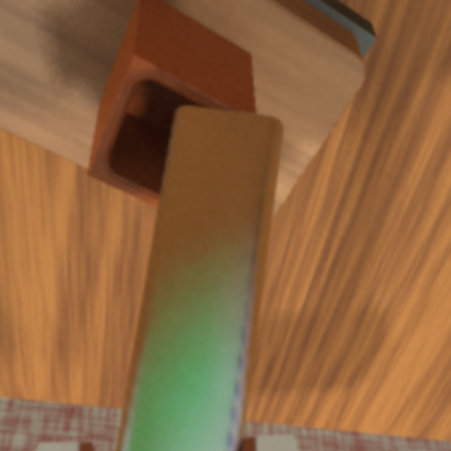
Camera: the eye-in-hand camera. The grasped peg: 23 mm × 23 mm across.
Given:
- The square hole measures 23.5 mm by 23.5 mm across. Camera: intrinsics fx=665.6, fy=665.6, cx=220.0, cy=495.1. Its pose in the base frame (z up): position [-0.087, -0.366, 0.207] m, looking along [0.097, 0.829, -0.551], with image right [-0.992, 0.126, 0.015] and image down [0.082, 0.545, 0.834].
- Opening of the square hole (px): (169,150)
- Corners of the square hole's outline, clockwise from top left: (141,75), (239,128), (192,212), (103,170)
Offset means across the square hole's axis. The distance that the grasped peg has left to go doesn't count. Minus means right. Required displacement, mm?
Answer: 13 mm
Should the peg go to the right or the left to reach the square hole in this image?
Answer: The left
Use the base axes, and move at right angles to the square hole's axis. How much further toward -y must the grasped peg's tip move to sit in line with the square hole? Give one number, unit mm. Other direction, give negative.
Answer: -2
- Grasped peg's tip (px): (228,148)
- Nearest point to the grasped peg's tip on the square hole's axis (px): (168,166)
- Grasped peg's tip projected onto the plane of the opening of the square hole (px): (227,132)
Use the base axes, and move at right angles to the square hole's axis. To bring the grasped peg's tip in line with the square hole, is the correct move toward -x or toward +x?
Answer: +x
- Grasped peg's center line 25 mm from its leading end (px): (213,248)
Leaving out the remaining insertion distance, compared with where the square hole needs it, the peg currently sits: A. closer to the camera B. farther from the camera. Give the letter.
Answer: A
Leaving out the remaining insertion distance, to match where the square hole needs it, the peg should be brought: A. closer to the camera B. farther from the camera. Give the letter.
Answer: B
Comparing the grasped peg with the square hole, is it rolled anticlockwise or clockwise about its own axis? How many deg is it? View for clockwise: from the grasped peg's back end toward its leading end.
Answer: 26.3 degrees anticlockwise
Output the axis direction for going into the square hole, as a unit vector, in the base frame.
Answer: [0.00, 0.00, -1.00]
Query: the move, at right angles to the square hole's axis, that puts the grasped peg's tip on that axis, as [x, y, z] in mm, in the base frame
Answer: [13.8, 2.3, 0.0]
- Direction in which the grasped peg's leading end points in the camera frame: [0.13, -0.97, 0.22]
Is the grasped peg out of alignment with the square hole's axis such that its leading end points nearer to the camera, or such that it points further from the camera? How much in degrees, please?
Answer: 20.6 degrees nearer
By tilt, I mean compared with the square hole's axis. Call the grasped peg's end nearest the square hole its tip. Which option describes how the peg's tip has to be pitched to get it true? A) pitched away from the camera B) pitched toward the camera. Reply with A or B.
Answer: A
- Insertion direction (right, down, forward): [-0.01, -0.83, 0.55]
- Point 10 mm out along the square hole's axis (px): (168,175)
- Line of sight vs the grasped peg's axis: 49.6 degrees
